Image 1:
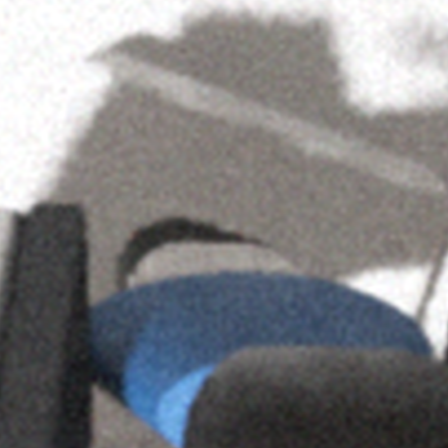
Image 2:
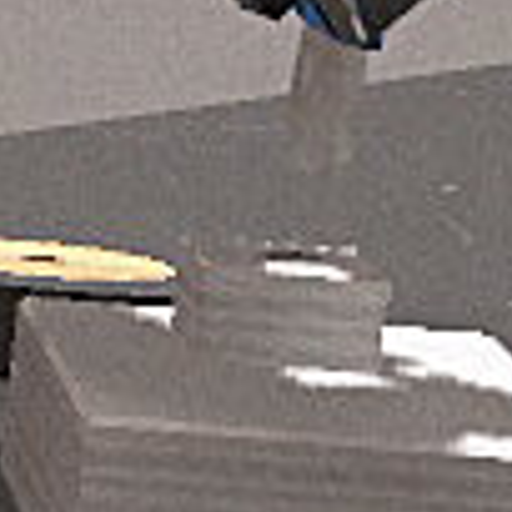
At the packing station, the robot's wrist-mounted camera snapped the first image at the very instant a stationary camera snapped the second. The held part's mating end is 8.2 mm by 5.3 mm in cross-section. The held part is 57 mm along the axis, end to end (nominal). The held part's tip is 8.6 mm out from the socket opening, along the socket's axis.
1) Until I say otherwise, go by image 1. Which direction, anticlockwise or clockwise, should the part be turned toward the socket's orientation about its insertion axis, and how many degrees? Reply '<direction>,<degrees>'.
clockwise,16
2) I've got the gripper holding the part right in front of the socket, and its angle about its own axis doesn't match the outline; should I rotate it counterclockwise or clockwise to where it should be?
Rotate it 16° clockwise.
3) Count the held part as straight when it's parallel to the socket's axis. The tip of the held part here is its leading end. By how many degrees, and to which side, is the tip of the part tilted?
10° to the left
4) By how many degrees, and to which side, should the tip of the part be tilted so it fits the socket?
10° to the right
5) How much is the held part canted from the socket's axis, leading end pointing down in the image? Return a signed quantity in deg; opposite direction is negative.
+1
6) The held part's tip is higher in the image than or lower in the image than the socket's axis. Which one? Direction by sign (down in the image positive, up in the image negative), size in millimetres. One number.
-1
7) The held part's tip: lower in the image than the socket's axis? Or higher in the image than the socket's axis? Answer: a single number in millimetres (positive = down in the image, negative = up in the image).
-1
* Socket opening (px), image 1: (206, 291)
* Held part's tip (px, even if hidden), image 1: (210, 295)
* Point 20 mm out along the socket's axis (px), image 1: (188, 378)
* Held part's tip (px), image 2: (310, 164)
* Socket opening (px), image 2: (284, 255)
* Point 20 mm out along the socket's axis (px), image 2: (308, 41)
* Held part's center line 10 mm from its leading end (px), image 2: (331, 61)
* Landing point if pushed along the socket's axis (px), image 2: (300, 257)
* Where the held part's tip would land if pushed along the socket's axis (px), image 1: (217, 263)
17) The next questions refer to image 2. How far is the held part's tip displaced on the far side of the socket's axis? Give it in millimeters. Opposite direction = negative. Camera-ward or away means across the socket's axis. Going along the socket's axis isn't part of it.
0
